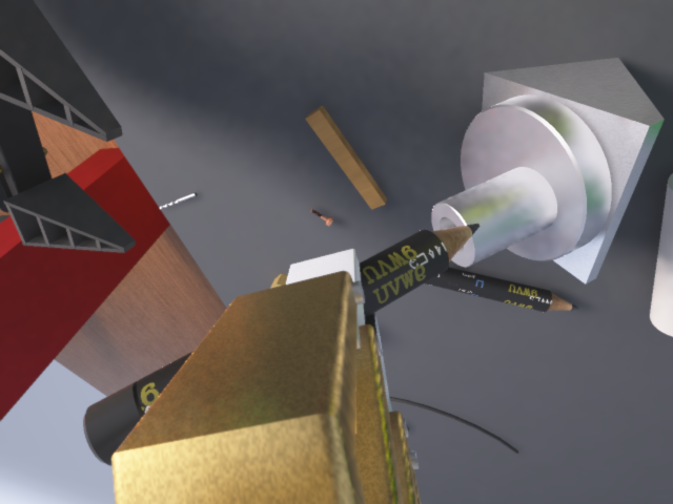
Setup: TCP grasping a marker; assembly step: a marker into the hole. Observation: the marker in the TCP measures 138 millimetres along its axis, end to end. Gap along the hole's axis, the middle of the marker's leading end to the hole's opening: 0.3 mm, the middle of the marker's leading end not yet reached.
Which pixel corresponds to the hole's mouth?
(451, 235)
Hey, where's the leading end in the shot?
(478, 225)
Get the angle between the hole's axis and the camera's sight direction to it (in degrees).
64.1
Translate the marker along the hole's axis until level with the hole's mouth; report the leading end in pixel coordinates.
(478, 225)
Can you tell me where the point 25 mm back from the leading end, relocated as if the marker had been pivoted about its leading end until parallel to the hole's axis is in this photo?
(421, 251)
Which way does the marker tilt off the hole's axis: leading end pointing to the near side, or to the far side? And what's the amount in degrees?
8.9° to the far side
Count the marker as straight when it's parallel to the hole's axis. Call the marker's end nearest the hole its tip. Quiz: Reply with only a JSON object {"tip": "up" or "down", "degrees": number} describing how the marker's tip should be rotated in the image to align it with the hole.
{"tip": "down", "degrees": 3.5}
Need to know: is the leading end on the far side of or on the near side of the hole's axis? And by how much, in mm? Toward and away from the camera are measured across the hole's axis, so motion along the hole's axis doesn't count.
24.8 mm to the near side
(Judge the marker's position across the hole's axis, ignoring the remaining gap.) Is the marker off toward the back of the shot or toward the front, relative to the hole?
Toward the front
